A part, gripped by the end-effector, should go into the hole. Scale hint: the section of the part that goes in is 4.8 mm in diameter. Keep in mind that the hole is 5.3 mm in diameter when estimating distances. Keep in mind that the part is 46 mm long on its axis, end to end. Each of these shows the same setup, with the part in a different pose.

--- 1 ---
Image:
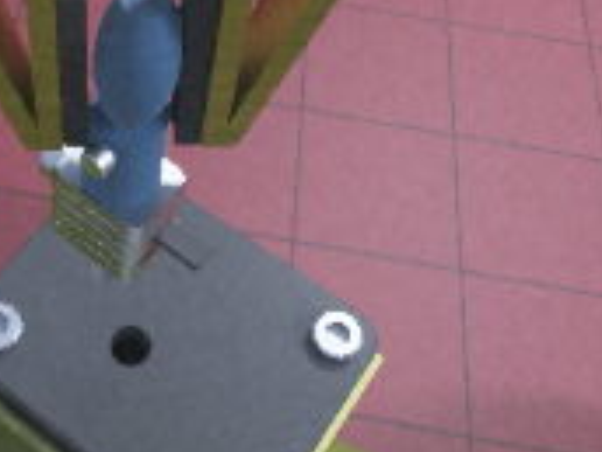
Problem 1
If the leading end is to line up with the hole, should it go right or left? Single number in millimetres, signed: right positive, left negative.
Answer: +3.3

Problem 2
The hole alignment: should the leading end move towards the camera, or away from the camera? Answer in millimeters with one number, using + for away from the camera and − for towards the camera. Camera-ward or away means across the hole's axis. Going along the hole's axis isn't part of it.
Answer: -1.9
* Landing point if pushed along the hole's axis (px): [106, 330]
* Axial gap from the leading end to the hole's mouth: 21.9 mm

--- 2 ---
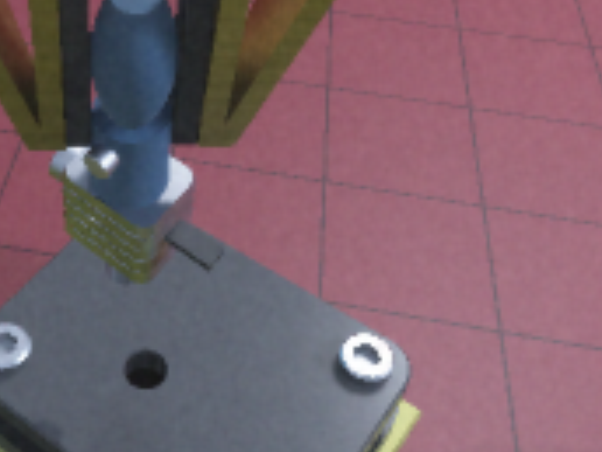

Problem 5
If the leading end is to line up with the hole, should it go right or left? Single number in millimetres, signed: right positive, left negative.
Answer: +2.4

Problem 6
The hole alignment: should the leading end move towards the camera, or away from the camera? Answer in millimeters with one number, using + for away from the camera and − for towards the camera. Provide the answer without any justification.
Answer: -3.0
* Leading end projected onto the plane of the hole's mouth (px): [126, 348]
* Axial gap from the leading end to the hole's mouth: 16.9 mm

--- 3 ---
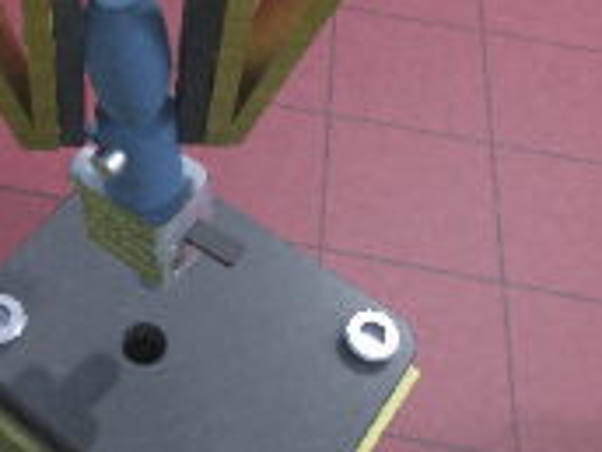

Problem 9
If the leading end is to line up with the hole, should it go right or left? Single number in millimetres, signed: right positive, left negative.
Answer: -0.8

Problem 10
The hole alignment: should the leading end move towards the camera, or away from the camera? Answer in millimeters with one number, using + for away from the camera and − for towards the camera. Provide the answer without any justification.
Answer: -4.0
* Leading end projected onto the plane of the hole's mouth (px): [152, 314]
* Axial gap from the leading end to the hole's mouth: 10.7 mm

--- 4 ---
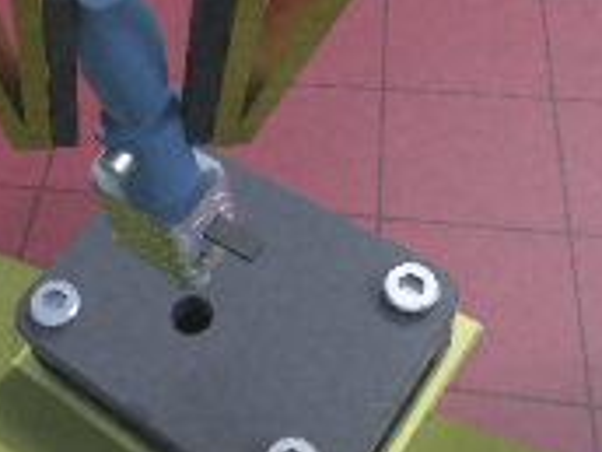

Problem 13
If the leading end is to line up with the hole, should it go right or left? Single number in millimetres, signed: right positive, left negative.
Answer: -1.0

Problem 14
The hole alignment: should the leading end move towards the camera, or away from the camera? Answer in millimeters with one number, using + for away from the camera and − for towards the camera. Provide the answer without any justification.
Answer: +3.0
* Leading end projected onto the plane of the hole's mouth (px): [203, 333]
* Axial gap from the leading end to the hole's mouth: 15.4 mm

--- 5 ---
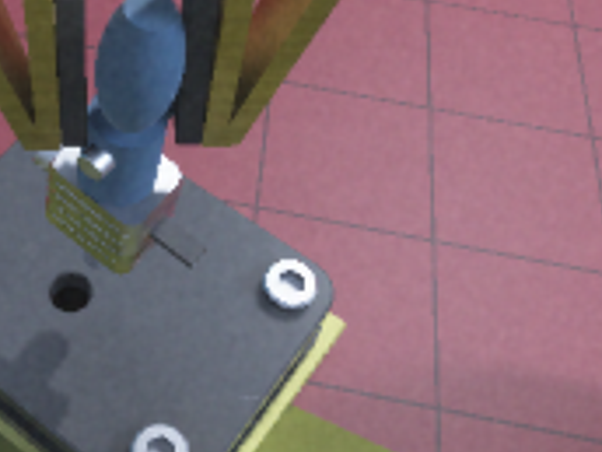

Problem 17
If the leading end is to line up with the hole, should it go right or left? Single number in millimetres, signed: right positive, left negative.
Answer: -3.8
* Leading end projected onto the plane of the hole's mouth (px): [100, 291]
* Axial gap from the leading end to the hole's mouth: 10.6 mm
